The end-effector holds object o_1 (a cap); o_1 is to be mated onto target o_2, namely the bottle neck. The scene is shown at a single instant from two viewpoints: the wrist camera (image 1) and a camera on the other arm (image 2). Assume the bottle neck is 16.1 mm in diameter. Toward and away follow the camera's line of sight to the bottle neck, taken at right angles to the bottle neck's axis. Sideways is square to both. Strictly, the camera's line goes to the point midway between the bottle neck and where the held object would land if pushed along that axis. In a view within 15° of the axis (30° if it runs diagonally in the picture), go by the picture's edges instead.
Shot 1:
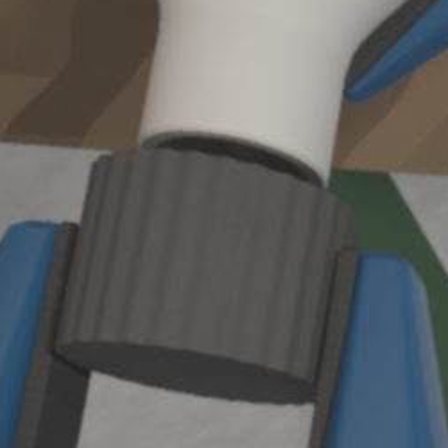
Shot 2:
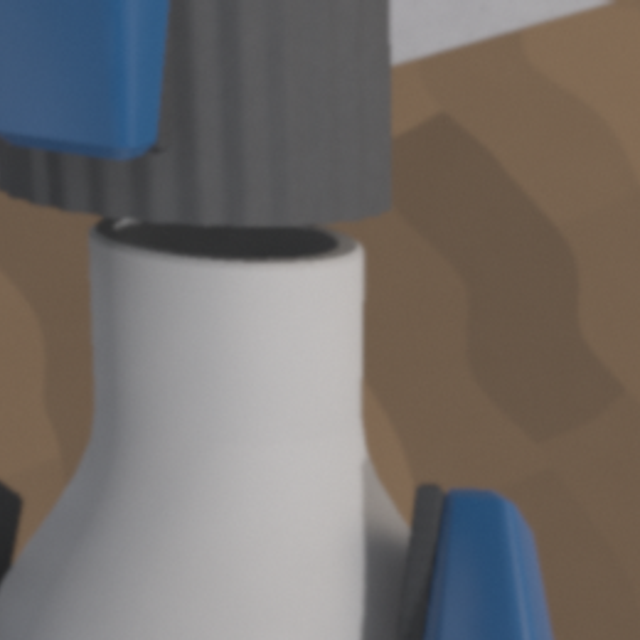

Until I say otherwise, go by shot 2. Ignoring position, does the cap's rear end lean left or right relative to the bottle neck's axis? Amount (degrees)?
1 degree left
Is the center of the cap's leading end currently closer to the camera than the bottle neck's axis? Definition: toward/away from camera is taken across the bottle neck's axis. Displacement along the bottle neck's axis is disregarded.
no
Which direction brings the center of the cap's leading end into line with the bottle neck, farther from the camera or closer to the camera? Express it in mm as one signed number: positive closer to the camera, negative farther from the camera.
1
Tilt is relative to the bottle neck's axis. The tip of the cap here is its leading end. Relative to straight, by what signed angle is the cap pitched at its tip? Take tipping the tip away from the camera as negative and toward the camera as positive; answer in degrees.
+2°
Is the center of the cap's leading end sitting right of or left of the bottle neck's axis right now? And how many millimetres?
2 mm left
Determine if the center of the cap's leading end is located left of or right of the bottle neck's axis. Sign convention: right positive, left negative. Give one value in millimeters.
-2
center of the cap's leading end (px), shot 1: (230, 198)
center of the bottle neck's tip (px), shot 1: (234, 168)
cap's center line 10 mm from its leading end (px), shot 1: (210, 304)
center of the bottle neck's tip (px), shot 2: (229, 235)
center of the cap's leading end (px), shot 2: (200, 194)
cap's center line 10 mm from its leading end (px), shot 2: (193, 26)
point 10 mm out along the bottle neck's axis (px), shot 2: (227, 70)
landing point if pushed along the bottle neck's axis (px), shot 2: (201, 229)
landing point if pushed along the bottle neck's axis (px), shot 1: (234, 176)
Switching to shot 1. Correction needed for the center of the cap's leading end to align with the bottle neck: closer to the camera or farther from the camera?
closer
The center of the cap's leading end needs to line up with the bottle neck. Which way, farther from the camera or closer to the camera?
closer
